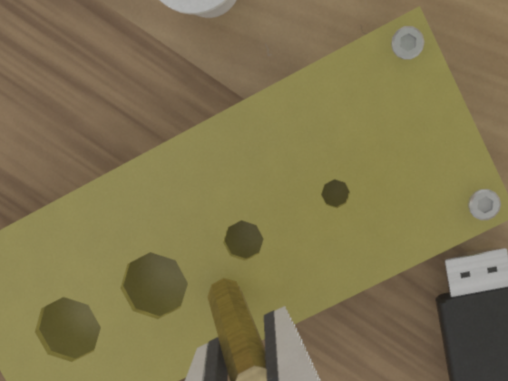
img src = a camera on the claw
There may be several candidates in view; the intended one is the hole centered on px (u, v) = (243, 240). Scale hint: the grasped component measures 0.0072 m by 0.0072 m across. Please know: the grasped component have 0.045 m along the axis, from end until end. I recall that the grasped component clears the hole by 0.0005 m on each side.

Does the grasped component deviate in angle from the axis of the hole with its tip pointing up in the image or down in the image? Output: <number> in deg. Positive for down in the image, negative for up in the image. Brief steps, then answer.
Tip at (225, 294)
30 mm back along its center line: (243, 351)
If it were straight, that would be at (207, 329)
The difference has a component of 22.5 px down in the image
At about 5.32 px/mm, that's 22.5 / 5.32 = 4.2 mm
Its back end leans asin(4.2 / 30) = 8° that way, so its tip points up in the image
Answer: -8
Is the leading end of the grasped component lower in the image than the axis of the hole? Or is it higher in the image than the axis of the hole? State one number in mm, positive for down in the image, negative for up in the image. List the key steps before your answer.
Tip at (225, 294), hole at (243, 240)
Gap along the axis ≈ 2.0 mm
Pushed straight in, it lands at (226, 292)
Its miss has a component of 52.4 px down in the image
Scale that way ≈ 4.47 px/mm
Offset = 52.4 / 4.47 = 11.7 mm
Answer: 11.7
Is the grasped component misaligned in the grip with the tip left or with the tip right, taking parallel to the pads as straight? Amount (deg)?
left, 7°
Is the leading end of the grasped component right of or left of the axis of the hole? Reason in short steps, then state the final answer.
Tip at (225, 294), hole at (243, 240)
Gap along the axis ≈ 2.0 mm
Pushed straight in, it lands at (226, 292)
Its miss has a component of 17.7 px left
Scale that way ≈ 4.53 px/mm
Offset = 17.7 / 4.53 = 3.9 mm
Answer: left
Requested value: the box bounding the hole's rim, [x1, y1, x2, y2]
[223, 220, 262, 260]
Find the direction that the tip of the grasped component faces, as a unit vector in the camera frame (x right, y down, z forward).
[-0.16, -0.31, 0.94]
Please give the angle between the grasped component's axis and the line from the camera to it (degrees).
21°
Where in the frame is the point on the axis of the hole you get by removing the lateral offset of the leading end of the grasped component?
(242, 241)
